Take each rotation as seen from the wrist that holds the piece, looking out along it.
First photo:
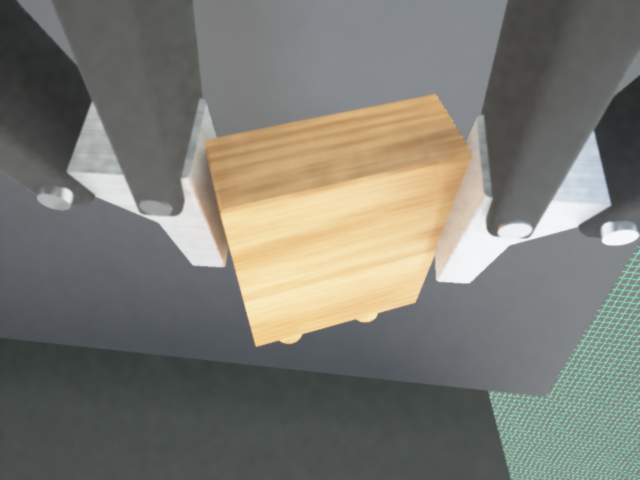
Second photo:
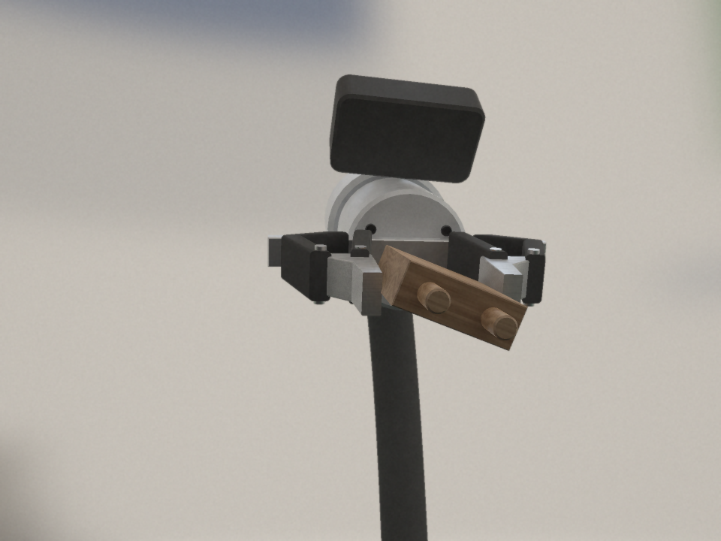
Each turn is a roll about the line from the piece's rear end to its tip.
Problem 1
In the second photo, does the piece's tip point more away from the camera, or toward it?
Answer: Toward
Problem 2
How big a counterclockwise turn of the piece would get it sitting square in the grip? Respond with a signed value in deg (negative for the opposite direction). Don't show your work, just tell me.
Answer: -21
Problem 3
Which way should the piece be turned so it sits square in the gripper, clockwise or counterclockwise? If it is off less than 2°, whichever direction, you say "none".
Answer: Clockwise
